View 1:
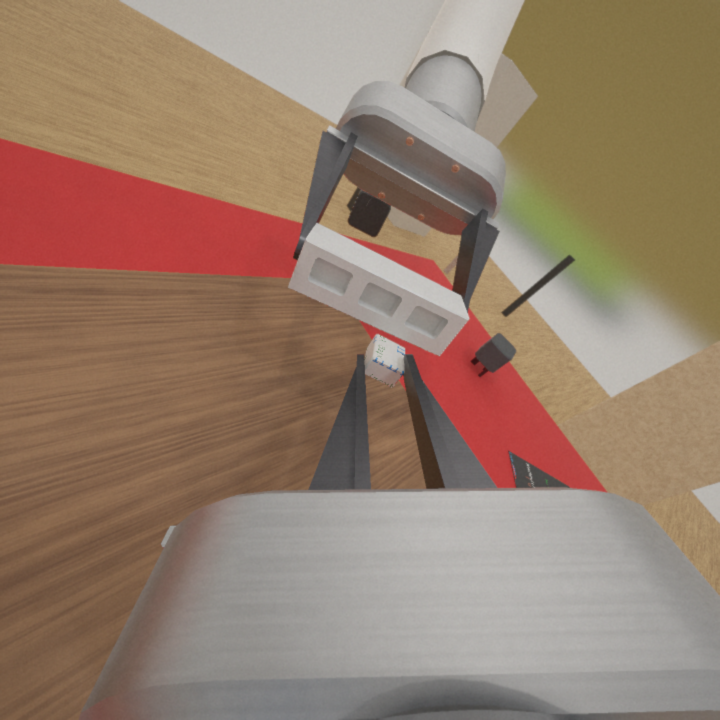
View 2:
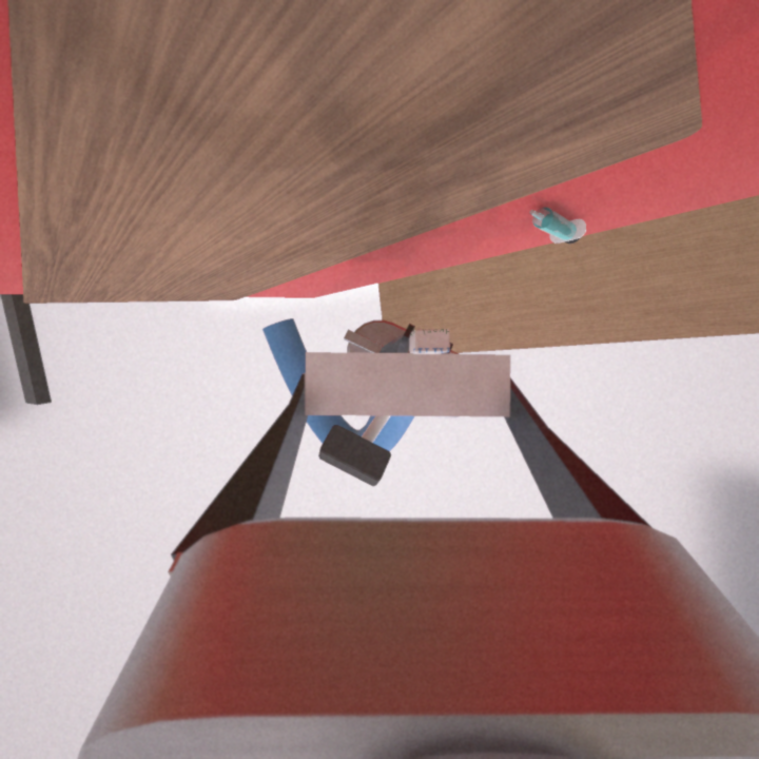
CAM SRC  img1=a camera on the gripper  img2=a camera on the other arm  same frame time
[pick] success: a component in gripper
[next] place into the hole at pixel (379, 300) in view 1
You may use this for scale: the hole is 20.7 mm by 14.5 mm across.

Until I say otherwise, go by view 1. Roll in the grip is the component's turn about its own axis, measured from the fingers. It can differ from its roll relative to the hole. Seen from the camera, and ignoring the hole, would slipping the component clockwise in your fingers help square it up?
No
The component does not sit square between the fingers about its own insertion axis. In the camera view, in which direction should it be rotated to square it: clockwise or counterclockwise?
Counterclockwise
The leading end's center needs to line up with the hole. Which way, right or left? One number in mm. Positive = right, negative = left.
-4.7
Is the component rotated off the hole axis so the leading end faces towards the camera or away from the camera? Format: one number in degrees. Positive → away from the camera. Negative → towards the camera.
1.4
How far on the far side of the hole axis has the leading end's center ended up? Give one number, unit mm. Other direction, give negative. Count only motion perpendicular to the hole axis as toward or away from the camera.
29.4
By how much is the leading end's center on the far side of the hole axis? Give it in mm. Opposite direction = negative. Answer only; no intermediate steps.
29.4
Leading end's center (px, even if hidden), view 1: (385, 348)
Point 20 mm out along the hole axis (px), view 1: (378, 320)
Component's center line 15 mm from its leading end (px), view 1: (384, 363)
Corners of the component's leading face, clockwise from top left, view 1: (377, 334), (404, 348), (393, 361), (367, 348)
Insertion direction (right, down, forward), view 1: [0.08, -0.59, 0.80]
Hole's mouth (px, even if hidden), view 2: (402, 385)
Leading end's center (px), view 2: (432, 340)
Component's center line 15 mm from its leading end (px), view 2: (427, 342)
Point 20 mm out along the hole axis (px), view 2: (399, 383)
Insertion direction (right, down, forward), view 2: [0.02, 0.02, -1.00]
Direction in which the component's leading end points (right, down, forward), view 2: [0.07, 0.01, -1.00]
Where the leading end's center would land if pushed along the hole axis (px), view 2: (433, 340)
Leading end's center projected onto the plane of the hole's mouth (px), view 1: (385, 346)
